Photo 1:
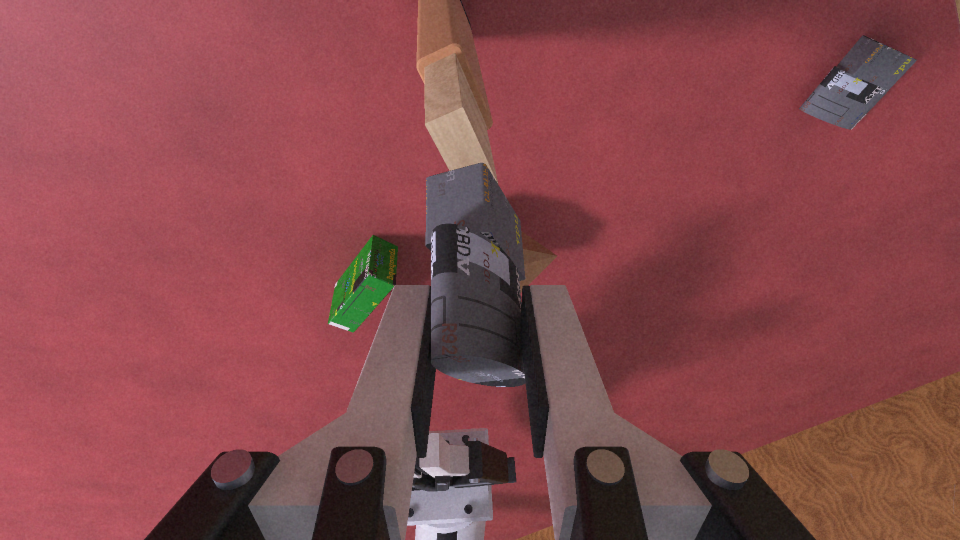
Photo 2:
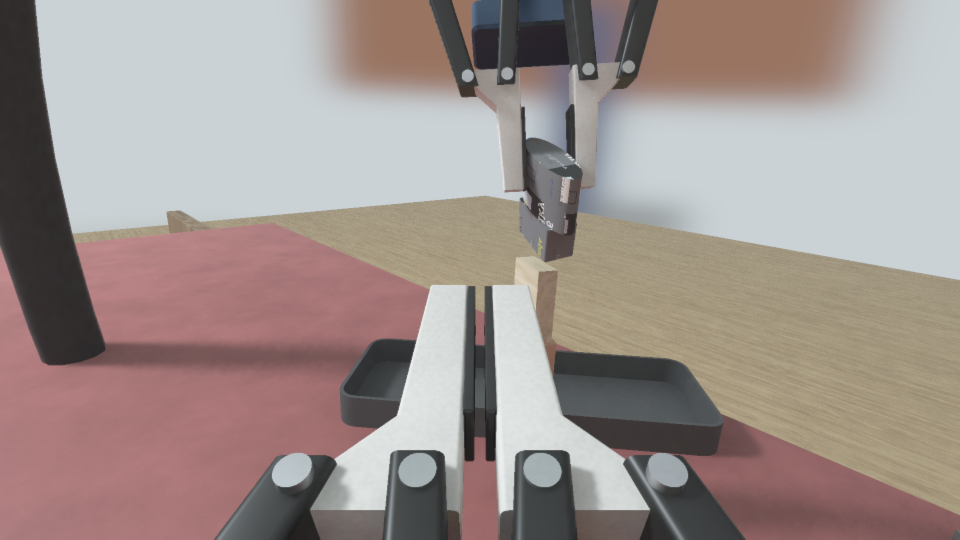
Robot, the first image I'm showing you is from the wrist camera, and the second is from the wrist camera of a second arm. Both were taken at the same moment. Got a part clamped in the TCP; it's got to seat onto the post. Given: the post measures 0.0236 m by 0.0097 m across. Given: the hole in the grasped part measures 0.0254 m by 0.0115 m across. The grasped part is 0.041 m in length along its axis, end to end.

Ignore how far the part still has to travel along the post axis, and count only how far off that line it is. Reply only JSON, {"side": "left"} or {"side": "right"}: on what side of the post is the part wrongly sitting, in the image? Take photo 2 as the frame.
{"side": "right"}
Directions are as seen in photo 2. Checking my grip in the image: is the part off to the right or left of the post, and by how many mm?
Right, 3 mm
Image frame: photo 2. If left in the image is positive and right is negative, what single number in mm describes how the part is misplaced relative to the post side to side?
-3 mm
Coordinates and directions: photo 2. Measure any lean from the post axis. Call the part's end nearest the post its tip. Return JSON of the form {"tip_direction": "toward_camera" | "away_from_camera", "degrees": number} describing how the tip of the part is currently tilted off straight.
{"tip_direction": "away_from_camera", "degrees": 22}
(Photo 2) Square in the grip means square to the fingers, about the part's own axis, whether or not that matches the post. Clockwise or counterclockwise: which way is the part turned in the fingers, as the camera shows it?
counterclockwise
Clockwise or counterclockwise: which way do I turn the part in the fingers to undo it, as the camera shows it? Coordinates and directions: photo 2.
clockwise
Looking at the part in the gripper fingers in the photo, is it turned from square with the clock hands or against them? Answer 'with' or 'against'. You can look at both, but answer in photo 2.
against
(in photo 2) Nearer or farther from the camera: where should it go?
farther
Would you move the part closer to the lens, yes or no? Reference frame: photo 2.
No
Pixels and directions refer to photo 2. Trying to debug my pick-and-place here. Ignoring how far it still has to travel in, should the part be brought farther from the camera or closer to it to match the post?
Farther
